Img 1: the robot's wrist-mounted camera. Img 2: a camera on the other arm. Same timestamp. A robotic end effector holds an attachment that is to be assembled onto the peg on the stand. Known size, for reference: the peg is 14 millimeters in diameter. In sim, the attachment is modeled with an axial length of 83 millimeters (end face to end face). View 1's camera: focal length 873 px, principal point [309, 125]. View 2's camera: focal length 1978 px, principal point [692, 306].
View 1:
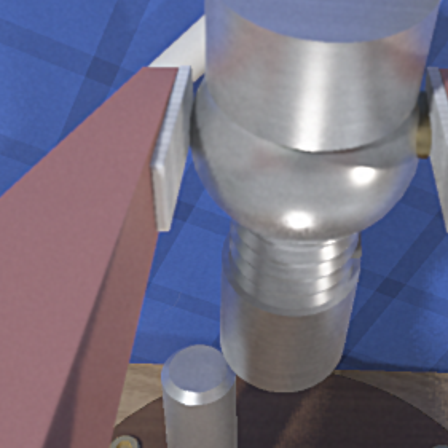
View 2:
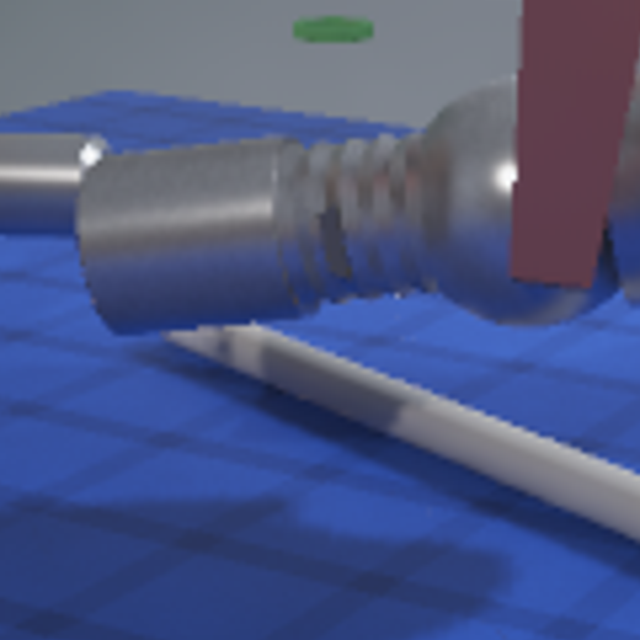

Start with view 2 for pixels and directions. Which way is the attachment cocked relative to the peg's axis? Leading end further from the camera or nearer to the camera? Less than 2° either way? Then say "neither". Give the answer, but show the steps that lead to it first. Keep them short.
If it were straight, the attachment would be seen about 73° from end-on
It's seen about 69° from end-on
Its back end leans 73 - 69 = 4° nearer to the camera, so its leading end points further from the camera
Answer: further
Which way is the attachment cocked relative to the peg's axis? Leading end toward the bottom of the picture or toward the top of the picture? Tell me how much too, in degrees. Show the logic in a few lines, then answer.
Leading end at [113, 246]
50 mm back along its center line: [494, 205]
If it were straight, that would be at [501, 256]
The difference has a component of 51.2 px toward the top of the picture
At about 7.84 px/mm, that's 51.2 / 7.84 = 6.5 mm
Its back end leans asin(6.5 / 50) = 7° that way, so its leading end points toward the bottom of the picture
Answer: 7° down
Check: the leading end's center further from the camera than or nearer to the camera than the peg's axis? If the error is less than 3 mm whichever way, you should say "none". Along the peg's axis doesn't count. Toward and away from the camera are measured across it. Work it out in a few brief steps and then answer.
View 2: leading end at [113, 246], peg at [107, 187]
View 1: leading end at [282, 335], peg at [198, 368]
Let g be the gap along the axis, d the offset away from view 2's camera, and s the offset downward in view 2
s ≈ 7.8 mm
In view 2 it looks 0.8 mm out along the axis: 0.96 g + 0.29 d = 0.8
In view 1 it looks 16.0 mm across the axis (right is positive): -0.92 d + 0.39 s = 16.0
Solving: g = 5.1 mm, d = -14.1 mm
Answer: nearer
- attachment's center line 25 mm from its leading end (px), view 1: [291, 255]
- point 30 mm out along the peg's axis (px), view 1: [192, 253]
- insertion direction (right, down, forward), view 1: [-0.04, 0.81, 0.59]
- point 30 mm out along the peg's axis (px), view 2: [328, 193]
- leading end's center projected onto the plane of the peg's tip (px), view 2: [73, 245]
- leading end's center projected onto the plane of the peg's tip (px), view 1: [281, 353]
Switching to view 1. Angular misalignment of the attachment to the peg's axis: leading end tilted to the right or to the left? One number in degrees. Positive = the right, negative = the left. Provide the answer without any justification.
-2
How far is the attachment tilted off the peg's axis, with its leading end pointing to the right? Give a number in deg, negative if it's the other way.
-2
